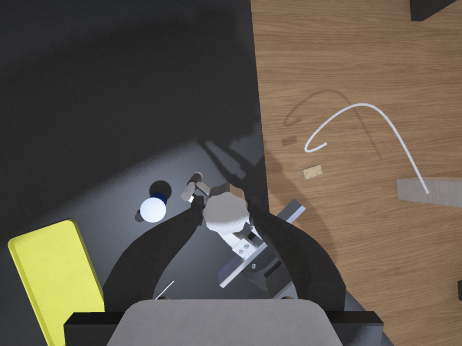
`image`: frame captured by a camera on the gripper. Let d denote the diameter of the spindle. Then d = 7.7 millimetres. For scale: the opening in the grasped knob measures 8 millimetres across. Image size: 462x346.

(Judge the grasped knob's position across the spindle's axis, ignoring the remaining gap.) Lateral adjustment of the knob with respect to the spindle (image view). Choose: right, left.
Left
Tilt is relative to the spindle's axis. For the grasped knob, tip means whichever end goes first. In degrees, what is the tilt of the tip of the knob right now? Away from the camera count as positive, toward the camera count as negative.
-5°
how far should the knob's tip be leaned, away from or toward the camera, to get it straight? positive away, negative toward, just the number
+5°
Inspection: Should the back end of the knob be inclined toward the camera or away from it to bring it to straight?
The back end should be inclined 5° toward the camera.
